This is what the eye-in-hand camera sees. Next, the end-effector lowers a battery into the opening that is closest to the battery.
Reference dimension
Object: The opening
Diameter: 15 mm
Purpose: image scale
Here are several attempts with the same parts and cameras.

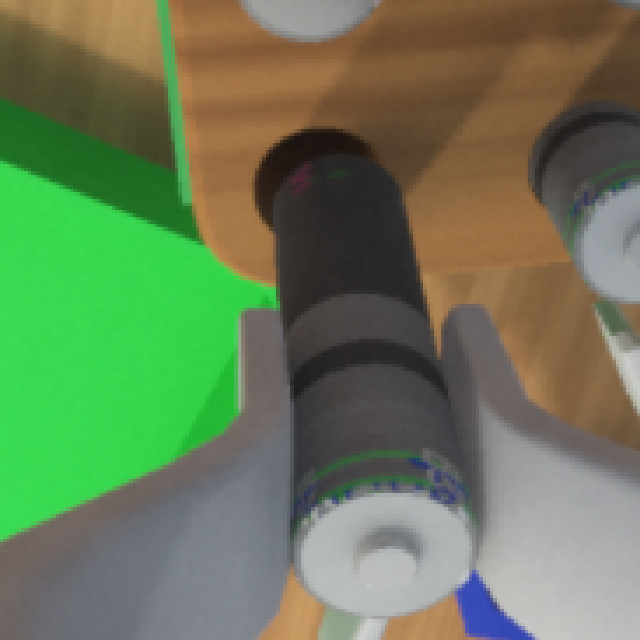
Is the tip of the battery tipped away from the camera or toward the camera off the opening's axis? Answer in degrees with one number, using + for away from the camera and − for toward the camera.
-5

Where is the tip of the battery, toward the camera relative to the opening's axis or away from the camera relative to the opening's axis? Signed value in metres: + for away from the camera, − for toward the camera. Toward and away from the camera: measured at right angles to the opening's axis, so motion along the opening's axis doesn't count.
0.001

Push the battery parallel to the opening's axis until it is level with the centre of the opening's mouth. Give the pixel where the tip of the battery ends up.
x=334, y=191

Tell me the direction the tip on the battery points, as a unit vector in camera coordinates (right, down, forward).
[-0.04, -0.50, 0.86]

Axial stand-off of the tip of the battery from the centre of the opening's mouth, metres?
0.005 m

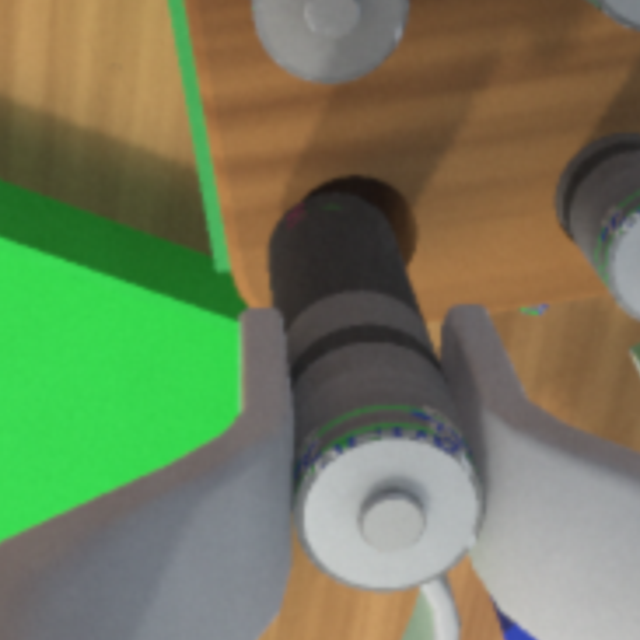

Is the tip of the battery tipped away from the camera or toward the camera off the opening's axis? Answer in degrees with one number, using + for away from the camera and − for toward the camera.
0

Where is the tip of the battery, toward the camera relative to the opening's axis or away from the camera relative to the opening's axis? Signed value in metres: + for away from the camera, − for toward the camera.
-0.001

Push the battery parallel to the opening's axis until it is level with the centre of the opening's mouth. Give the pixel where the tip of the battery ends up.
x=327, y=236

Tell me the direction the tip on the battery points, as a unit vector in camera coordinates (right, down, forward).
[-0.06, -0.34, 0.94]

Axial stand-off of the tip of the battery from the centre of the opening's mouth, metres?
0.005 m

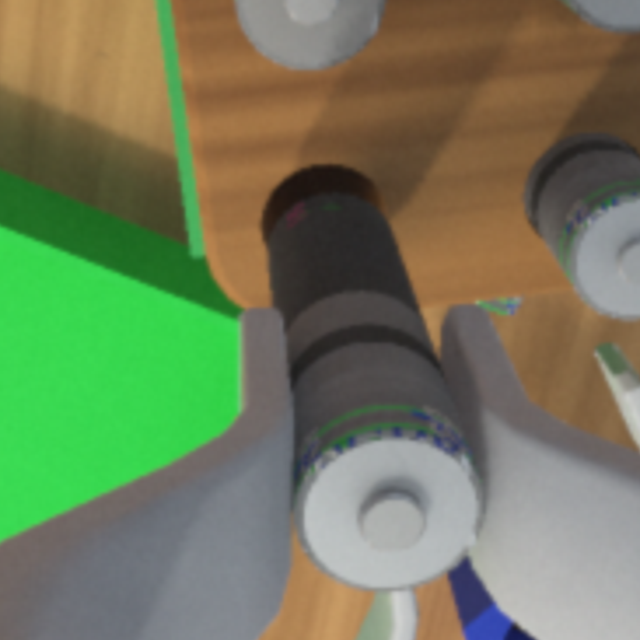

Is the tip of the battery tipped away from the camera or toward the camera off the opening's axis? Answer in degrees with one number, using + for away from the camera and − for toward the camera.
0

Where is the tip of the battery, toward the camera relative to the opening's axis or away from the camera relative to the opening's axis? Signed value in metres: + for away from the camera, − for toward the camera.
0.000

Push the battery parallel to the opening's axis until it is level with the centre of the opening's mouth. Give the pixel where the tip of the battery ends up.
x=325, y=224

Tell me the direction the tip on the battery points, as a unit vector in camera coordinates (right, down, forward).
[-0.06, -0.34, 0.94]

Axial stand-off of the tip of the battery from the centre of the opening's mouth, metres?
0.009 m

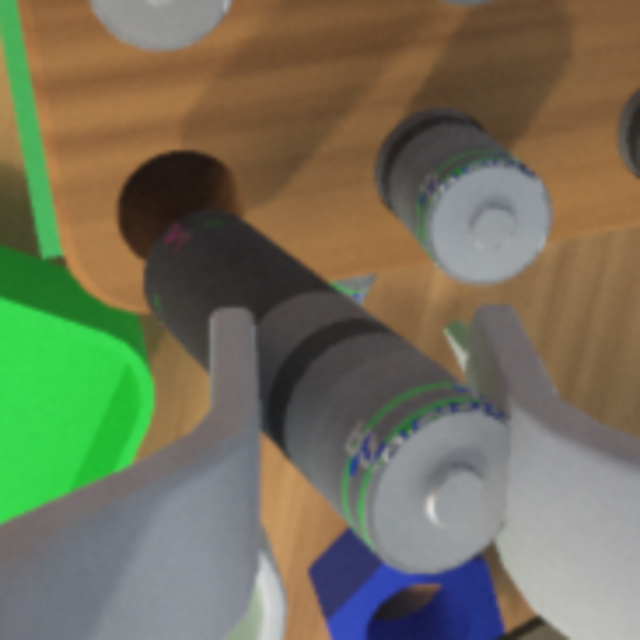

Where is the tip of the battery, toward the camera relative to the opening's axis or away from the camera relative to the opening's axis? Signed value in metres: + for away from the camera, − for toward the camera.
0.003

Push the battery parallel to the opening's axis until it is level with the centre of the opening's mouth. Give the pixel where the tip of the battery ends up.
x=190, y=232

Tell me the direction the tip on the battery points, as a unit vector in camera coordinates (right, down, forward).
[-0.43, -0.27, 0.86]

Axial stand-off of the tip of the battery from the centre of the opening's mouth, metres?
0.012 m

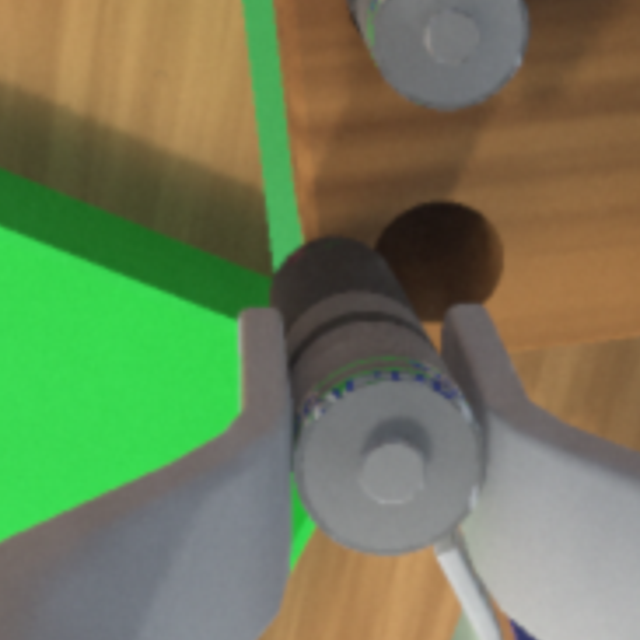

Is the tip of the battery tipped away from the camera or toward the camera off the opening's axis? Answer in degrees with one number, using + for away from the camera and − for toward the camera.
10

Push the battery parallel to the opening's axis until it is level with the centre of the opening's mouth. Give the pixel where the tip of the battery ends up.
x=332, y=293

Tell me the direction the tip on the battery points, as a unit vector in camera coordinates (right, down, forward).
[-0.05, -0.16, 0.99]

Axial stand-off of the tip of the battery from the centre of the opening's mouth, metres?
0.001 m
